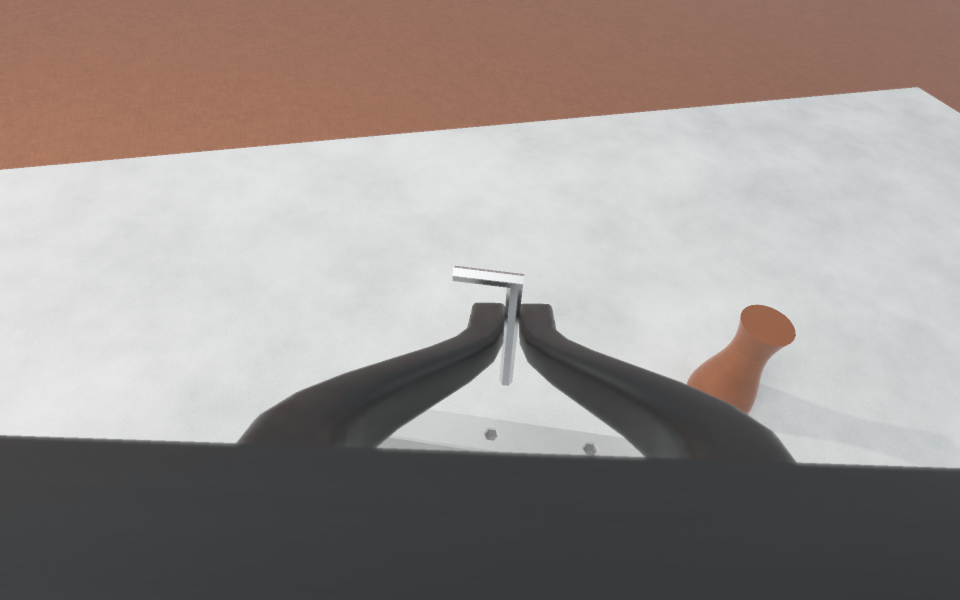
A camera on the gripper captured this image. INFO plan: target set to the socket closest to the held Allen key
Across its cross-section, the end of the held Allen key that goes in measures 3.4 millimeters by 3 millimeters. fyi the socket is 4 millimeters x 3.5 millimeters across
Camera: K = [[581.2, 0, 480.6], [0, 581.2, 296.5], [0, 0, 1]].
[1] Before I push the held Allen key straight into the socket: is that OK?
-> No. Swing the held Allen key's rear end 2.0° left and 2.3° farther from the camera, pivoting on its tip. Shift the held Allen key 3.7 mm left and 0.6 mm farther from the camera. Then guide it straight in.
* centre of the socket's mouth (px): (491, 434)
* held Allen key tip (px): (505, 381)
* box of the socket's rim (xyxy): [485, 428, 497, 439]
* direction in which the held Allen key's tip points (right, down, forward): [-0.02, 0.67, 0.74]
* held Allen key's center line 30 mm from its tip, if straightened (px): (508, 301)
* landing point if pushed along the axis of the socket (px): (504, 436)
